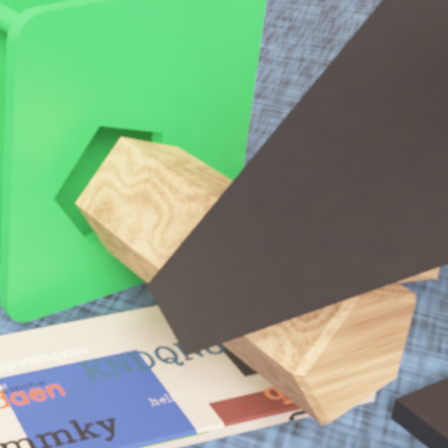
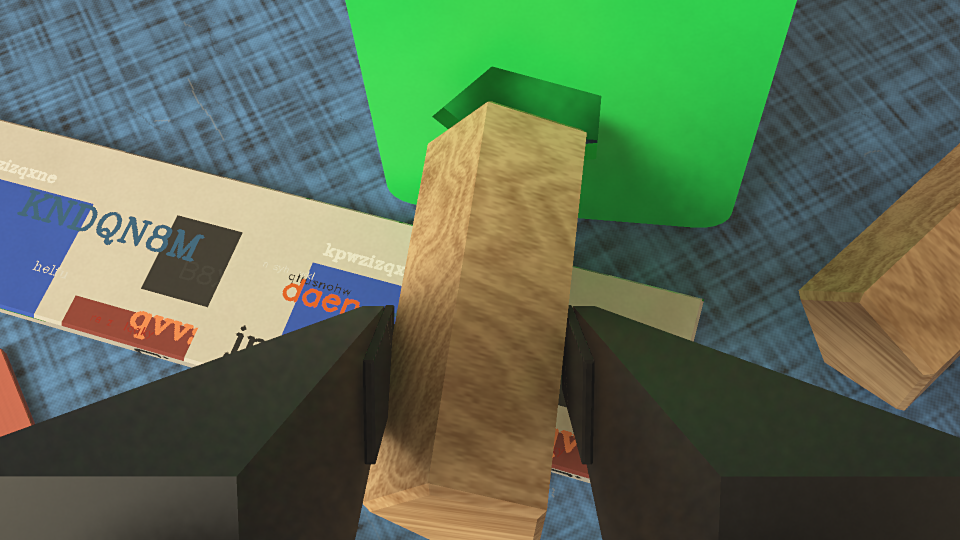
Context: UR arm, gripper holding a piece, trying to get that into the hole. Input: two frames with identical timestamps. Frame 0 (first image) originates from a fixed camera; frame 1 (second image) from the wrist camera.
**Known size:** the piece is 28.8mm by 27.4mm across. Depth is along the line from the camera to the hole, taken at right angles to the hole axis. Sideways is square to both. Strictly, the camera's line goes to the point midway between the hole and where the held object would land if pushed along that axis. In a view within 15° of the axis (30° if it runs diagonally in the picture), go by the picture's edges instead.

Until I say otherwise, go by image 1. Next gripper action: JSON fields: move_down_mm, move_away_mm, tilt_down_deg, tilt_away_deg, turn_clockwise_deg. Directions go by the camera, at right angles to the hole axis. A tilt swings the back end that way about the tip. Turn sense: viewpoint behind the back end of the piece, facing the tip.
{"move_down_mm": 0.7, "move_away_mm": 2.0, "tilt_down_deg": 0, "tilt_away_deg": 1, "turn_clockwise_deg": -3}
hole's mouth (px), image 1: x=113, y=182
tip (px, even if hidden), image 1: x=127, y=188
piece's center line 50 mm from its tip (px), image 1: x=287, y=302
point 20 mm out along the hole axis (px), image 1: x=167, y=221
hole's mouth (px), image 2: x=523, y=123
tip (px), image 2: x=513, y=148
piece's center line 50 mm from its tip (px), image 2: x=476, y=411
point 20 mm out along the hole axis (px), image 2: x=511, y=218
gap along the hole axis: 6.7 mm
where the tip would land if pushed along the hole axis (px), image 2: x=517, y=117
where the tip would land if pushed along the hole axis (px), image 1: x=110, y=176
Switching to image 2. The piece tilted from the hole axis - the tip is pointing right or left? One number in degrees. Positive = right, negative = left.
1
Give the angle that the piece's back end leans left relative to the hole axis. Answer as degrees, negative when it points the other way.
1
